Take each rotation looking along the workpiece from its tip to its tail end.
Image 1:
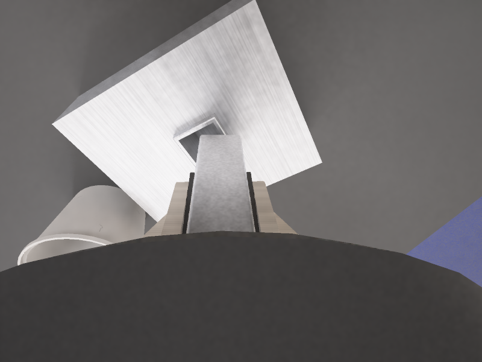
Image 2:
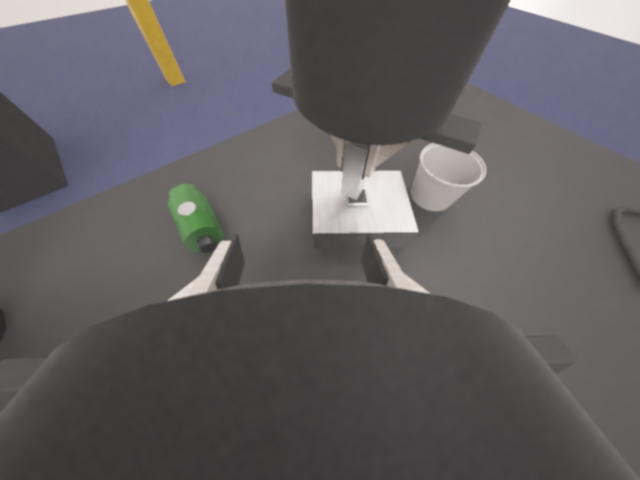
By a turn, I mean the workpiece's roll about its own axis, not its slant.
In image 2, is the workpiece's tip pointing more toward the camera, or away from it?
away
